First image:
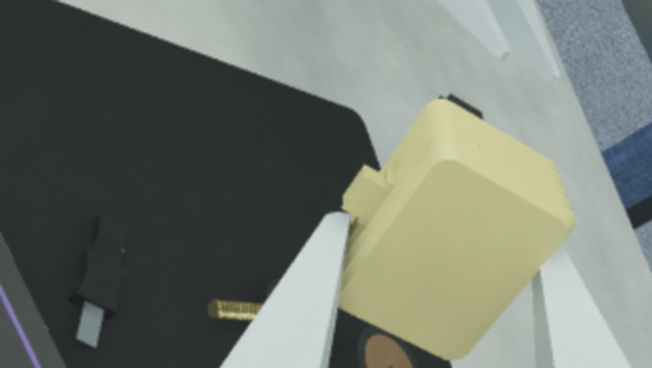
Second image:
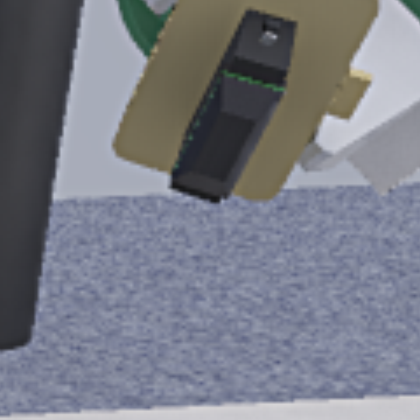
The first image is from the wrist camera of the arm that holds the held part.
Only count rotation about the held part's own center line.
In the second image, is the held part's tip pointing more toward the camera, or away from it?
Toward

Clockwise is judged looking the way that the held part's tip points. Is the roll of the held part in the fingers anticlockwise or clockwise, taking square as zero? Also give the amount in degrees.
Clockwise, 27°
